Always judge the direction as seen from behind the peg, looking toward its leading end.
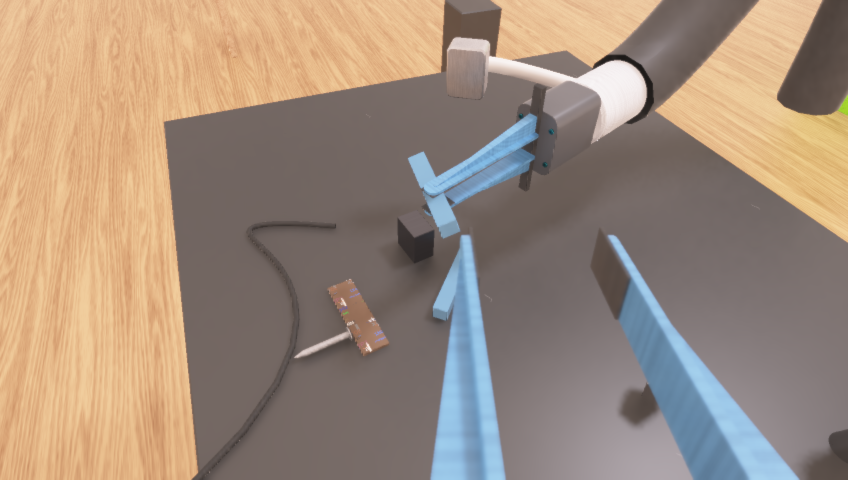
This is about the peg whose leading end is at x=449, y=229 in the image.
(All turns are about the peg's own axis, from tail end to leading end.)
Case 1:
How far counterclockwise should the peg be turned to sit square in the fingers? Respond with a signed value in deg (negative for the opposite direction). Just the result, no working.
+16.2
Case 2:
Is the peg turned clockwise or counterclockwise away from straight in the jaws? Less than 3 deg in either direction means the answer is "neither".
Clockwise
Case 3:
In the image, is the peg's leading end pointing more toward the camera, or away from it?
Toward
